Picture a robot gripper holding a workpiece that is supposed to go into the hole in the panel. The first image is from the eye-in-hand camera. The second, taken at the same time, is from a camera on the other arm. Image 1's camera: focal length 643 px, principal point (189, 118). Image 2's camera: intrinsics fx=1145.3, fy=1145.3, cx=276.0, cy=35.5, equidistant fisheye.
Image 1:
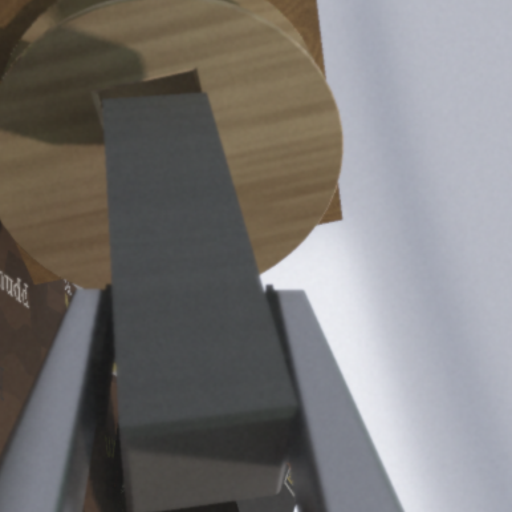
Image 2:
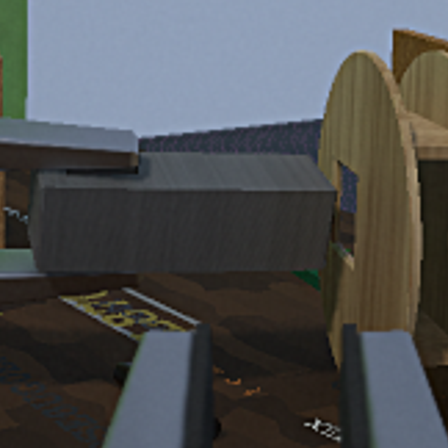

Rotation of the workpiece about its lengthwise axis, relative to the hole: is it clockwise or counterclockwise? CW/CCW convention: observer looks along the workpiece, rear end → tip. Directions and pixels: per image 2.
Clockwise

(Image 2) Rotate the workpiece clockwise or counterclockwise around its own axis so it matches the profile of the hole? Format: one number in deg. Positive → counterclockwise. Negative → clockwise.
12.3

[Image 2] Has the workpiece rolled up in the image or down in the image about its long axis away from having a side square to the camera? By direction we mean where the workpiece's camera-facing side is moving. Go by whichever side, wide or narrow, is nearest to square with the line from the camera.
Down

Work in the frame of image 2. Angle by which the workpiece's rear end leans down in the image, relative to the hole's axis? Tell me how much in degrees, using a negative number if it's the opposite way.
-0.9

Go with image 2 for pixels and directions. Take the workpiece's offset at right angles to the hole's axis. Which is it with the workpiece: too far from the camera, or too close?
Too far from the camera, 1.1 mm.

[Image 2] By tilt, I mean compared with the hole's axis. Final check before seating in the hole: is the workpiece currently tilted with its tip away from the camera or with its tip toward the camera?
It is tilted with its tip 7.5° away from the camera.

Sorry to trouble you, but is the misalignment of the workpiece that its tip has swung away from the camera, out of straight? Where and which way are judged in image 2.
Yes
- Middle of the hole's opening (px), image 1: (156, 125)
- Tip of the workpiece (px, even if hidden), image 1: (155, 134)
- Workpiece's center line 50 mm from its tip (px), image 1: (183, 310)
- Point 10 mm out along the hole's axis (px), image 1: (157, 146)
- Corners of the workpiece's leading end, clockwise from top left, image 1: (106, 100), (201, 93), (199, 166), (112, 173)
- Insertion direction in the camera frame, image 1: [-0.07, -0.49, 0.87]
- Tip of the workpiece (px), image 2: (318, 211)
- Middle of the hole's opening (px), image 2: (343, 211)
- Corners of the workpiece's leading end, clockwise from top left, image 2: (311, 159), (338, 192), (325, 264), (300, 228)
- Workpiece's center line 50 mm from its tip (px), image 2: (136, 210)
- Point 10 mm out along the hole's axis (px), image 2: (307, 212)
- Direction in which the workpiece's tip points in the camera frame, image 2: [0.95, 0.05, 0.32]
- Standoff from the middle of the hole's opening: 6.6 mm
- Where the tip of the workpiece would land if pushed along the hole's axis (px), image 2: (342, 210)
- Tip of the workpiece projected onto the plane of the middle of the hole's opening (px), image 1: (154, 121)

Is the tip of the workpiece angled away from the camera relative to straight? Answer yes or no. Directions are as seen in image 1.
no
